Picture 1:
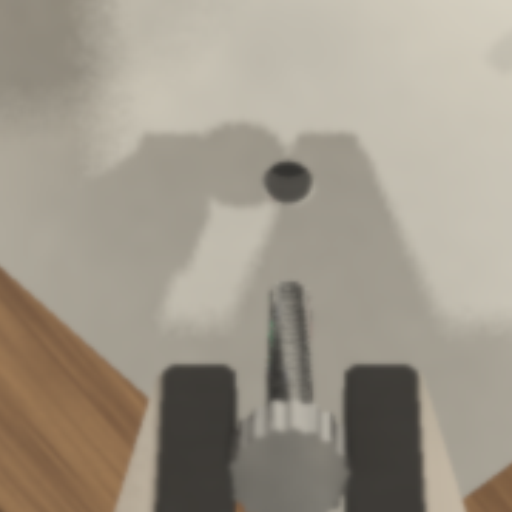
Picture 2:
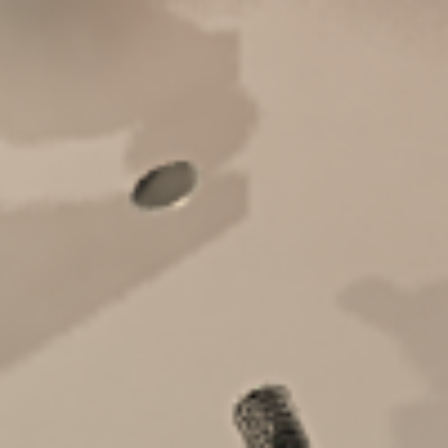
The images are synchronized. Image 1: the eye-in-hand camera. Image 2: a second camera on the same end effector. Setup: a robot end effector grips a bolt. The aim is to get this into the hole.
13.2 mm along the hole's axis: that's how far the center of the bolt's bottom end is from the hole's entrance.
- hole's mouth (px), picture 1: (288, 184)
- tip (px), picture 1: (289, 297)
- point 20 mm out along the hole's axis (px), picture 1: (288, 364)
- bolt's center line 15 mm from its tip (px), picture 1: (289, 457)
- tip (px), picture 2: (259, 401)
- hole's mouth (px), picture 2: (166, 188)
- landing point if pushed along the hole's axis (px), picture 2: (165, 189)
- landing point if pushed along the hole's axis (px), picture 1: (289, 184)
